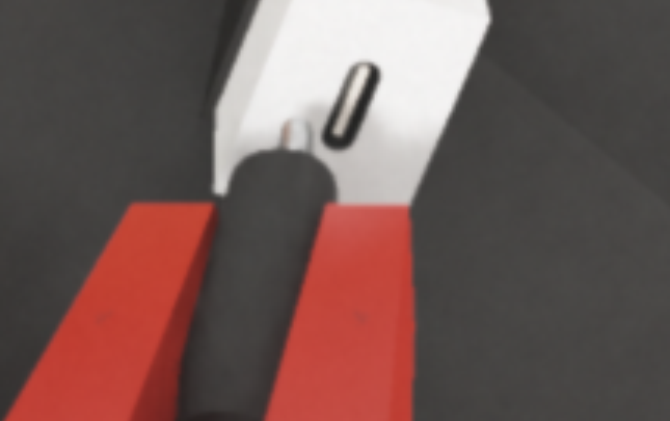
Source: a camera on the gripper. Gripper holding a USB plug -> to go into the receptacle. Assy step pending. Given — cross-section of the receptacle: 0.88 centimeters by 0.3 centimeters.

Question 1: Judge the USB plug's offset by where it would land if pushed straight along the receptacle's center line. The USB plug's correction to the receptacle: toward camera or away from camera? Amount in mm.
Toward camera, 2 mm.
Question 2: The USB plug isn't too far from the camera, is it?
Yes, it is.
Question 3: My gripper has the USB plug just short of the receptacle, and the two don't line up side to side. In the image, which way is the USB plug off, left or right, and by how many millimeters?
Left, 4 mm
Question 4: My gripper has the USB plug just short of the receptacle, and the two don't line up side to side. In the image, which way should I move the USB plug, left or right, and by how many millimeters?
Right, 4 mm
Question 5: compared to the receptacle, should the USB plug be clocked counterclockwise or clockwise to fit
clockwise
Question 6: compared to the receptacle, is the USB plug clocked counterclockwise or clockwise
counterclockwise
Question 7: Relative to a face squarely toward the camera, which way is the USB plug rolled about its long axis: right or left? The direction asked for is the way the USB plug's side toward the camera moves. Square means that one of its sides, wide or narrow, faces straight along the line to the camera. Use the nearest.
left
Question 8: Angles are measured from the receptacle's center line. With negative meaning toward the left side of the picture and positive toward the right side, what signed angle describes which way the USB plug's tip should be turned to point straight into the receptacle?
-10°
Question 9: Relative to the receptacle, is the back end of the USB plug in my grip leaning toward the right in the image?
No
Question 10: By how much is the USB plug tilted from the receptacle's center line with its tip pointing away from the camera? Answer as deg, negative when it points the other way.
-4
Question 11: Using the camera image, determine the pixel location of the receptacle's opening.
(351, 106)
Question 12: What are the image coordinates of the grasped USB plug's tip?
(299, 157)
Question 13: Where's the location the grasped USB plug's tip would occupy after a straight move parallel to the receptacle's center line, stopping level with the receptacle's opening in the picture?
(298, 130)
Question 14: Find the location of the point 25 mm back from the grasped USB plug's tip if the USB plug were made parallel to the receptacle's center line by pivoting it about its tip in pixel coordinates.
(306, 359)
